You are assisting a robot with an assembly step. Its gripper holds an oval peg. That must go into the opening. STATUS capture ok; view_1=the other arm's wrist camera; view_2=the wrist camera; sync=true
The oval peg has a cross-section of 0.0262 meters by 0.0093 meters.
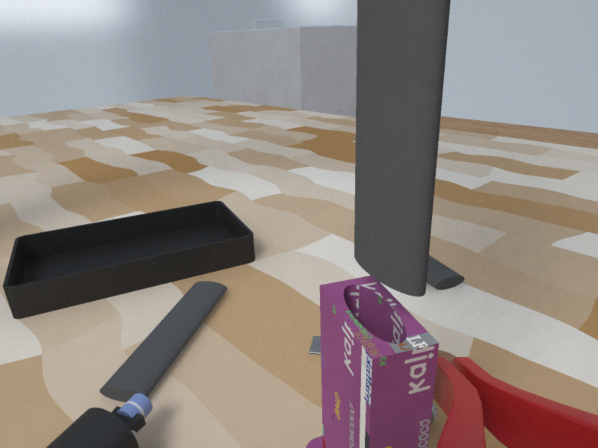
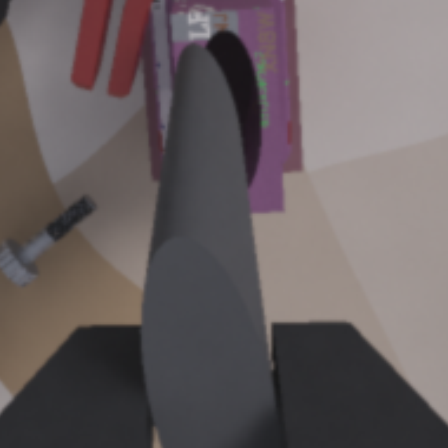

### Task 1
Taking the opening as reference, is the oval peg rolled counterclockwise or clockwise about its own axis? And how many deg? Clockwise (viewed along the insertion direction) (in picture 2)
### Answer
counterclockwise, 8°

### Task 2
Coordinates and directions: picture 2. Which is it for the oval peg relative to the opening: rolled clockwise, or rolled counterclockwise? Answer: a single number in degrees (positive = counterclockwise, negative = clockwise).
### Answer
+8

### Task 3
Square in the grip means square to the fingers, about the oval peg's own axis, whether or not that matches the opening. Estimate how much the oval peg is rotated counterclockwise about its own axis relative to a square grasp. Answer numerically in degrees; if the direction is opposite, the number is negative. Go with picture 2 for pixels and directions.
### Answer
+11

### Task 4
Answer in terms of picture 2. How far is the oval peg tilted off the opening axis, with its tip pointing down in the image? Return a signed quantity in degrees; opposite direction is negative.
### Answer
0

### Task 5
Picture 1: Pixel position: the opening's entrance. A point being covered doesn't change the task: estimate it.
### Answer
[372, 310]

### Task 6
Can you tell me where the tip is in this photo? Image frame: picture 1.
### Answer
[386, 271]

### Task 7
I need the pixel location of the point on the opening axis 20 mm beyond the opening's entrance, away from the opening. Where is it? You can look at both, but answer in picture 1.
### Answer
[375, 238]

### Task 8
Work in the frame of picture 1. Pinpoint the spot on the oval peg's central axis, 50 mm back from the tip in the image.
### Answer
[396, 51]

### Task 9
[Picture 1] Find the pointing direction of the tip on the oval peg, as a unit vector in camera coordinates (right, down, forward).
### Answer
[0.04, 0.92, 0.39]

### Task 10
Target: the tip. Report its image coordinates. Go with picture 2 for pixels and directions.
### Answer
[208, 126]

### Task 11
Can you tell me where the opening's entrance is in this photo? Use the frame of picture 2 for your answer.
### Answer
[228, 115]

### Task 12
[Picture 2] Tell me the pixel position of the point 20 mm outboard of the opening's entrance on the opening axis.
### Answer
[231, 139]

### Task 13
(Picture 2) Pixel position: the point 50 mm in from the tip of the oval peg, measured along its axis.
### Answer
[209, 206]

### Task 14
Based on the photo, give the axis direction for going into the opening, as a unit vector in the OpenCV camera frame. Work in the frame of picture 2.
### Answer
[0.01, -0.27, 0.96]

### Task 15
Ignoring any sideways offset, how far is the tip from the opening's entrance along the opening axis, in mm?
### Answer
10.9 mm

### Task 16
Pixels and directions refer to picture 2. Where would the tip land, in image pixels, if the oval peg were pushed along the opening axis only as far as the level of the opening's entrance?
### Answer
[208, 114]

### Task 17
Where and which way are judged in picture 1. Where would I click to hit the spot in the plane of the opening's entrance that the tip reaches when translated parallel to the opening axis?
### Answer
[385, 309]

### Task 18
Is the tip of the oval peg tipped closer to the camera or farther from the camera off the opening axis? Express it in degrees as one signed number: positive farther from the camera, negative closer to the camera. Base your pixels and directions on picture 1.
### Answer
0

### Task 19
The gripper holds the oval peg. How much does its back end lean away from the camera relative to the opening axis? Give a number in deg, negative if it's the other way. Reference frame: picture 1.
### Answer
0
